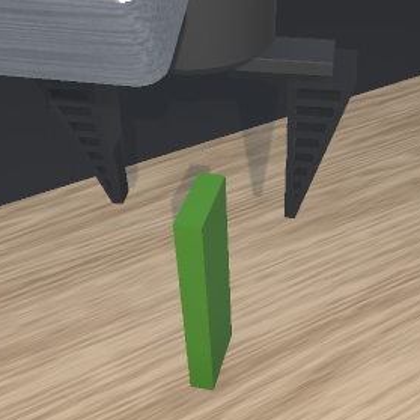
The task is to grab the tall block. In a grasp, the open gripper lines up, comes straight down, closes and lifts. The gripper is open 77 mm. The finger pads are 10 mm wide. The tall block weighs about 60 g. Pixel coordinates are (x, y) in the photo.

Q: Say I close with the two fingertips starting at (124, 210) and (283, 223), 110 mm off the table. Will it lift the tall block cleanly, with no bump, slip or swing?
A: Yes
